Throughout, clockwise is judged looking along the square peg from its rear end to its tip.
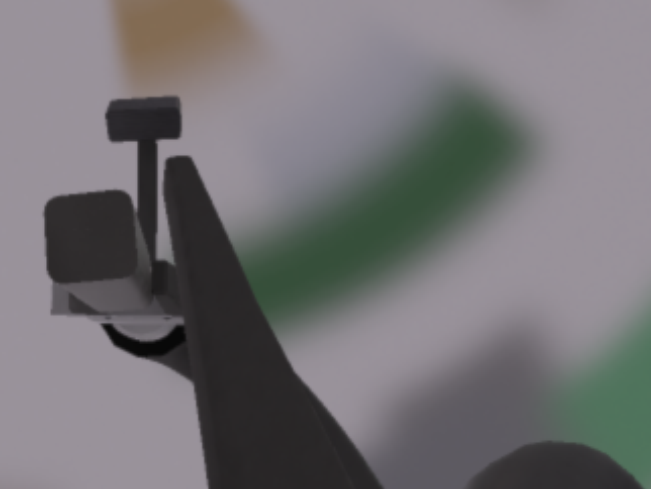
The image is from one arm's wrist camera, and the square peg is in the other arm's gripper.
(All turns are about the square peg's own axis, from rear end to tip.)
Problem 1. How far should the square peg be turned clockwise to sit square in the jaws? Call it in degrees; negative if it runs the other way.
-6

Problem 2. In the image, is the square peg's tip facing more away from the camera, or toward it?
Toward
